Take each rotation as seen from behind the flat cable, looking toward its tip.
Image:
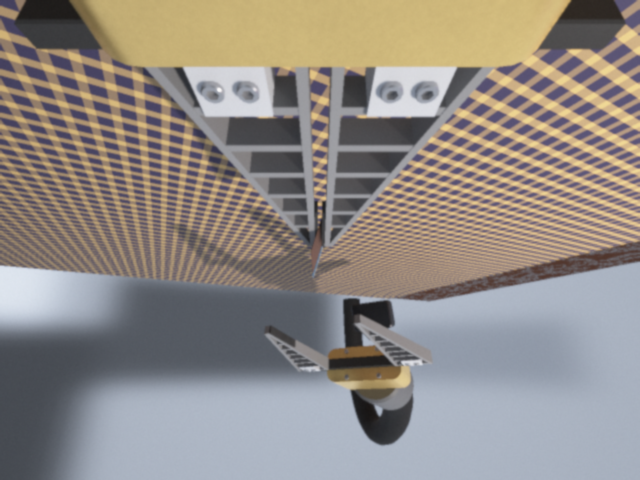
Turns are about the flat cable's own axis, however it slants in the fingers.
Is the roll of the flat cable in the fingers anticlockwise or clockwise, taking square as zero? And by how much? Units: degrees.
Clockwise, 16 degrees
